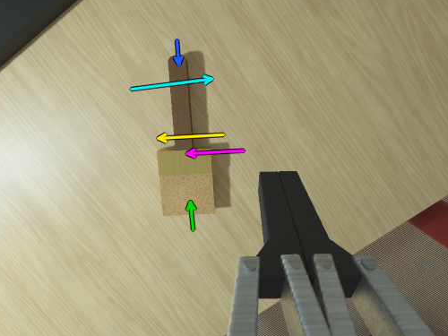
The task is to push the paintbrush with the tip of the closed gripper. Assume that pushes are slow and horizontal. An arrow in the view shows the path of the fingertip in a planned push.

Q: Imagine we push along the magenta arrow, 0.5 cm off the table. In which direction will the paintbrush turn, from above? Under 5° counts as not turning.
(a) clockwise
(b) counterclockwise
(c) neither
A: c
